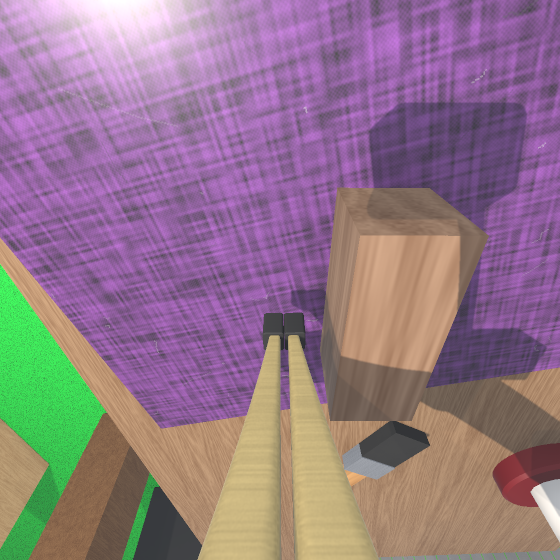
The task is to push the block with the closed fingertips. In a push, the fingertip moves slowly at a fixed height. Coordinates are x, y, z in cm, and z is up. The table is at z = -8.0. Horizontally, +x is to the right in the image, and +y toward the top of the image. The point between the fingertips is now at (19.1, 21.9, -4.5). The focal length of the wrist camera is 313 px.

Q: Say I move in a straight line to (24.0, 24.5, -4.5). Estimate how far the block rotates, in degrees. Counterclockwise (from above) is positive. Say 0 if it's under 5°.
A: -28

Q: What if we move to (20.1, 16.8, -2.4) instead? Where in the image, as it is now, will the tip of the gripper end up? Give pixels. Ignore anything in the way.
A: (301, 416)

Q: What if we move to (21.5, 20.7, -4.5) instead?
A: (328, 338)

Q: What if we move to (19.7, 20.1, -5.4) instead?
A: (293, 334)

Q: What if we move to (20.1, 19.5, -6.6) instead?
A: (299, 327)

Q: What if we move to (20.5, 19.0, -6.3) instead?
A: (306, 338)
